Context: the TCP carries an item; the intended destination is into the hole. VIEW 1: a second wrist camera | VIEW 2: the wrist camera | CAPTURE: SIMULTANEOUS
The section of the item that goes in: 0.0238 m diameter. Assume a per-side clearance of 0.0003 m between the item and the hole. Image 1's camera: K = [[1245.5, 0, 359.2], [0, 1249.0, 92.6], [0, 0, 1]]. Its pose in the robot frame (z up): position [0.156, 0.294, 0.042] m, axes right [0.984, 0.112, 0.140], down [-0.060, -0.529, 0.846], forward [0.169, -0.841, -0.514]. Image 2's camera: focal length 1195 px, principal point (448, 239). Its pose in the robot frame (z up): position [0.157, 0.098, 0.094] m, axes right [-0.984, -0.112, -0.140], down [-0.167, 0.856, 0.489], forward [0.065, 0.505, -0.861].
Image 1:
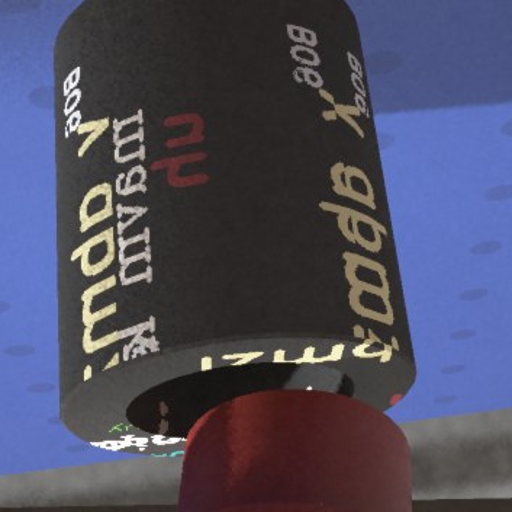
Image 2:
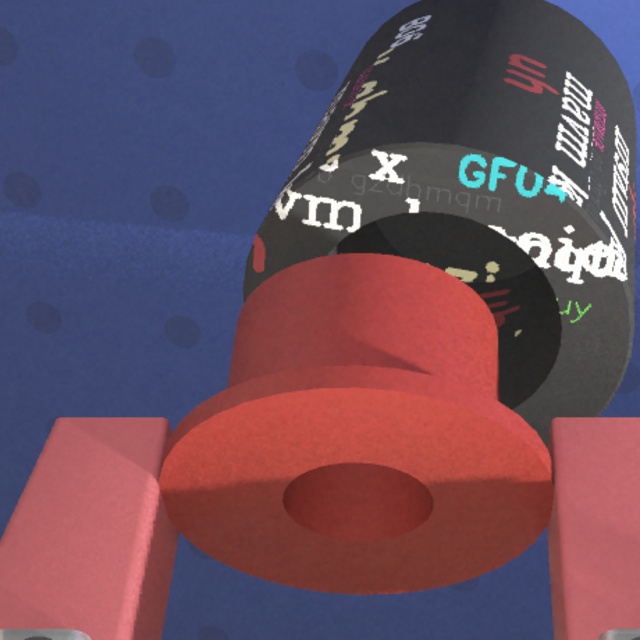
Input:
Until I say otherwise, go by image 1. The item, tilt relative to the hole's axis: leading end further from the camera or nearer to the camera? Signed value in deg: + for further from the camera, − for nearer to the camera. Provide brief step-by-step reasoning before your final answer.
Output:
If it were straight, the item would be seen about 75° from end-on
It's seen about 58° from end-on
Its back end leans 75 - 58 = 17° nearer to the camera, so its leading end points further from the camera
Answer: 17

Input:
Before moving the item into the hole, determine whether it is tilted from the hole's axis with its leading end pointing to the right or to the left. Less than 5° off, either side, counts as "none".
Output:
Right

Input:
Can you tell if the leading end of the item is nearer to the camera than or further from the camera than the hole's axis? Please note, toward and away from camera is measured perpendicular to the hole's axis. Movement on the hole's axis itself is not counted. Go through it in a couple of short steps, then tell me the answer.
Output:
Image 1: leading end at (297, 456), hole at (241, 403)
Image 2: leading end at (367, 340), hole at (434, 324)
Let g be the gap along the axis, d the offset away from image 1's camera, and s the offset to the right in image 1
s ≈ 5.3 mm
In image 1 it looks 6.1 mm out along the axis: 0.95 g + 0.31 d - 0.01 s = 6.1
In image 2 it looks 3.0 mm out along the axis: 0.57 g - 0.81 d + 0.16 s = 3.0
Solving: g = 6.0 mm, d = 1.5 mm
Answer: Further
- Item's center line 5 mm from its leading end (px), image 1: (295, 498)
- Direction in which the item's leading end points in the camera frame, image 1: [0.00, -0.66, 0.75]
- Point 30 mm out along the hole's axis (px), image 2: (373, 546)
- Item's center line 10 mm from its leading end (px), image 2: (362, 432)
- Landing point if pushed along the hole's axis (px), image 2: (380, 305)
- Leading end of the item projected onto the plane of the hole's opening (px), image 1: (291, 401)
